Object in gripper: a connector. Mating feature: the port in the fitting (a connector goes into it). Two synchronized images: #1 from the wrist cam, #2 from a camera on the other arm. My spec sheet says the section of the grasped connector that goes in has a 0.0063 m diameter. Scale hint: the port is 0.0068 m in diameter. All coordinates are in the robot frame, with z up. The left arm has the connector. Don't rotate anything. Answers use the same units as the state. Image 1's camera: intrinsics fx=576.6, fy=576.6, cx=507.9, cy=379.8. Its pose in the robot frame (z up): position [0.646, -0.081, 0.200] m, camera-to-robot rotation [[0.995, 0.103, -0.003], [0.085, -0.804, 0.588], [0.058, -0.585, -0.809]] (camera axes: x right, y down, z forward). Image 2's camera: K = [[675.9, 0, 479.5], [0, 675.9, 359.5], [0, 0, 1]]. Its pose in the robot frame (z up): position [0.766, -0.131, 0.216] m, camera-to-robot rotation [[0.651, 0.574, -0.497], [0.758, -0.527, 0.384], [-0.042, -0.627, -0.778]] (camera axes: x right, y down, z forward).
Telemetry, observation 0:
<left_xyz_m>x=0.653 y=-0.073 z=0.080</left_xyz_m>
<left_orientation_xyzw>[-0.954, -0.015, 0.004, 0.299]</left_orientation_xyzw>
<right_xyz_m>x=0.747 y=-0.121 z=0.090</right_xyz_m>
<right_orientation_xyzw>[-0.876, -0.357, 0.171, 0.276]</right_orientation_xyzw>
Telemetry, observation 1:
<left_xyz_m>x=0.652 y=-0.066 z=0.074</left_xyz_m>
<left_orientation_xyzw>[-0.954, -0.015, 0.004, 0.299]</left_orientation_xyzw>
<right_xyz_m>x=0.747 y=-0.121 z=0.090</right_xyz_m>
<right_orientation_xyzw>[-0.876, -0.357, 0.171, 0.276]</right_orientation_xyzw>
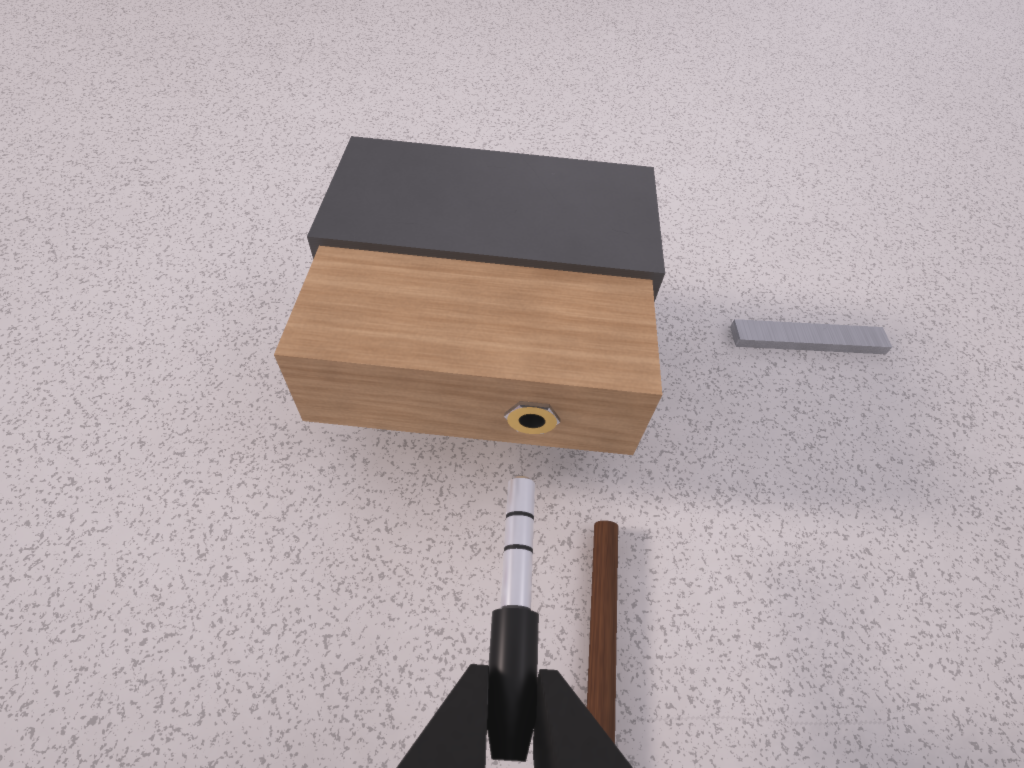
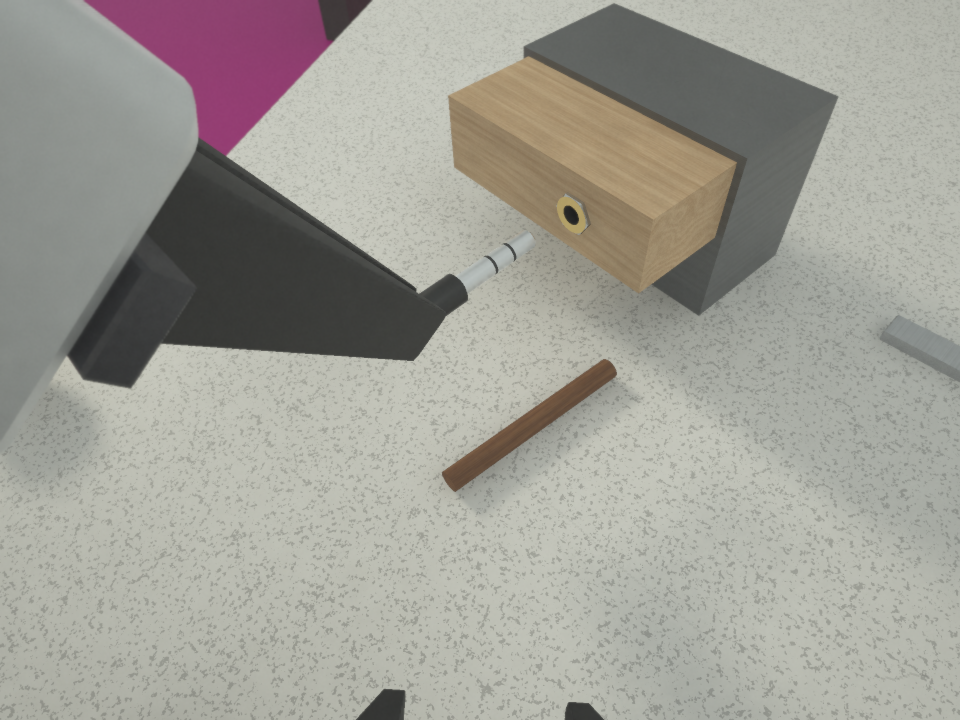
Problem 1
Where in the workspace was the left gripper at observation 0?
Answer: x=0.653 y=-0.073 z=0.080
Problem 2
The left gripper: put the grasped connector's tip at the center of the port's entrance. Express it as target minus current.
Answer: x=0.001 y=0.016 z=0.000
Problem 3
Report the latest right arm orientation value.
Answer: [-0.876, -0.357, 0.171, 0.276]
